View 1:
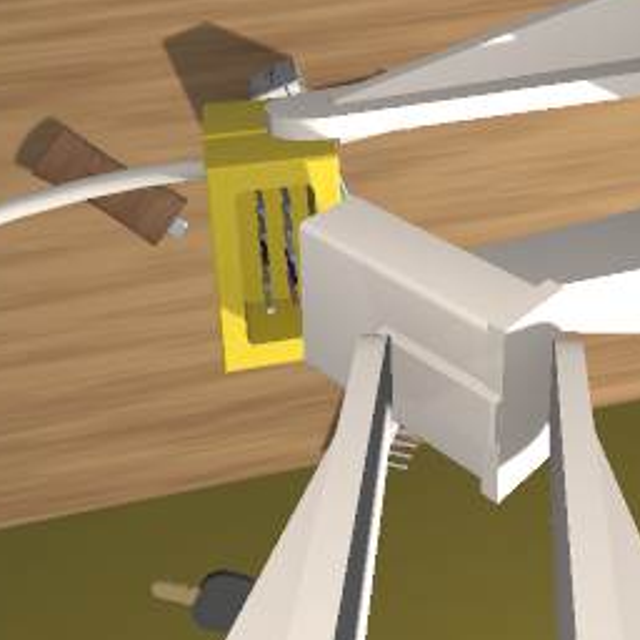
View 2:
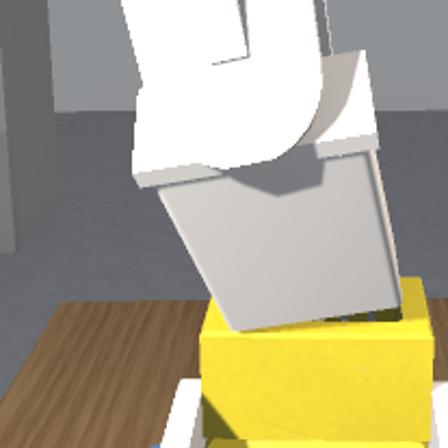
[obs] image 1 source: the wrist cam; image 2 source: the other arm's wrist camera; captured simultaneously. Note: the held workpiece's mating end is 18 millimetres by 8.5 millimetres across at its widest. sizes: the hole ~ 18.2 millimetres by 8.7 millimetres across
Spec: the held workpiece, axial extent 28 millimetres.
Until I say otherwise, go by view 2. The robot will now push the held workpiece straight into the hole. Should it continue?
Not yet. Swing the held workpiece's back end 10.1 deg right and 35.0 deg away from the camera, pivoting on its leading end. Twist it 2.0 deg clockwise, as seen from its back end. Move the held workpiece 1 mm right and 5 mm away from the camera. Then push it straight in.
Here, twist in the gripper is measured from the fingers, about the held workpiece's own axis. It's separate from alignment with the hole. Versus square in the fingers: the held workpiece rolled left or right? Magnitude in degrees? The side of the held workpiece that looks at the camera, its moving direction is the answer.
Left, 1.1 deg
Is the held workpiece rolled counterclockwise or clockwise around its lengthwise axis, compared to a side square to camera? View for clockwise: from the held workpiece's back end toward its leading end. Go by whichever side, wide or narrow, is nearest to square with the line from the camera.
Clockwise
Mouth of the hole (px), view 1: (280, 265)
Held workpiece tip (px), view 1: (329, 278)
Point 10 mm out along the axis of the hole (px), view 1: (287, 302)
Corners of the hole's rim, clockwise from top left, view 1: (234, 192), (313, 183), (324, 334), (247, 346)
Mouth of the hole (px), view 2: (317, 302)
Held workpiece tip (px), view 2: (312, 284)
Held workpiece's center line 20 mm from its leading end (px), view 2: (272, 169)
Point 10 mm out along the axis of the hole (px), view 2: (318, 217)
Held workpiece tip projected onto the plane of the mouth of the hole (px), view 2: (312, 323)
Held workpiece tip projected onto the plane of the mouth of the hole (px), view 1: (324, 262)
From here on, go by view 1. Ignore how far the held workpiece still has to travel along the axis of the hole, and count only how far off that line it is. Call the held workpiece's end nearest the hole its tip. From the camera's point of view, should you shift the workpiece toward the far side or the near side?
The near side
